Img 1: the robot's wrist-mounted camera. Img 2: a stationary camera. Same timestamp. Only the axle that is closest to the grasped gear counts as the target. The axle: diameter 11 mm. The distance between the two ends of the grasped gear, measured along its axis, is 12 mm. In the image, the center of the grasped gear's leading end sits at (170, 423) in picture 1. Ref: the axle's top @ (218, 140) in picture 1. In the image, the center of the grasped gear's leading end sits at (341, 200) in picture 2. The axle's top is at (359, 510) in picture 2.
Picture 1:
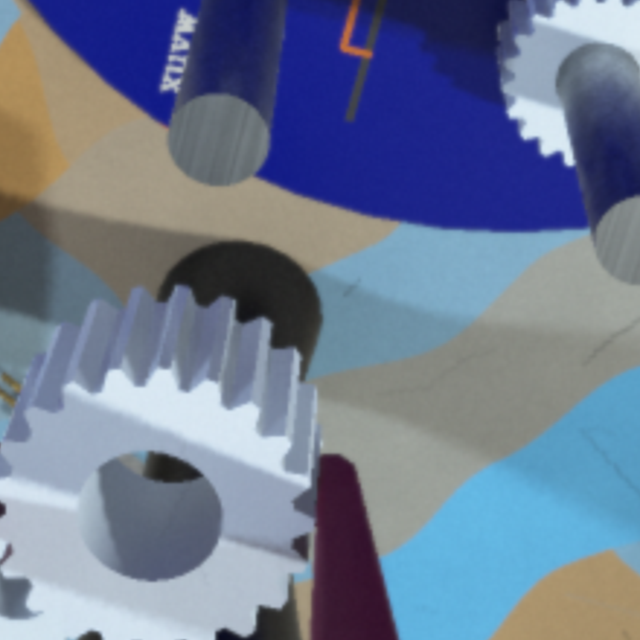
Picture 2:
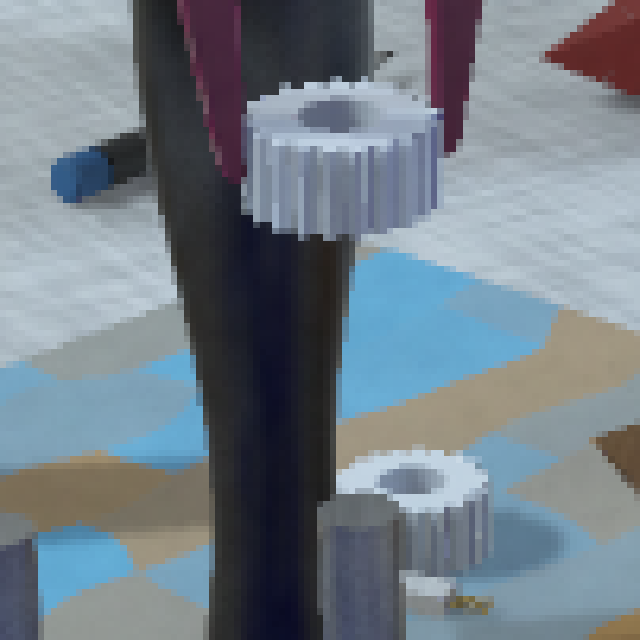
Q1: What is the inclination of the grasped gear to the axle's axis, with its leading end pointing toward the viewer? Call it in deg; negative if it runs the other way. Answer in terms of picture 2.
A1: -2
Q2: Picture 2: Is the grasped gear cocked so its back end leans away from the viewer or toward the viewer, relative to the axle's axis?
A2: toward
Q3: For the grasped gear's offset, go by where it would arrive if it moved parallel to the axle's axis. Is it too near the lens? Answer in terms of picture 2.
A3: No
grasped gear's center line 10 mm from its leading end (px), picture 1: (153, 501)
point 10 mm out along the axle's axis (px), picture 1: (209, 188)
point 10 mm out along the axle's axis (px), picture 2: (356, 440)
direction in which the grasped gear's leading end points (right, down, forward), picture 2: [-0.01, 0.93, 0.35]
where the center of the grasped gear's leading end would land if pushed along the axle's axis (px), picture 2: (352, 498)
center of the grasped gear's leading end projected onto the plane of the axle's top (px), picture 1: (217, 171)
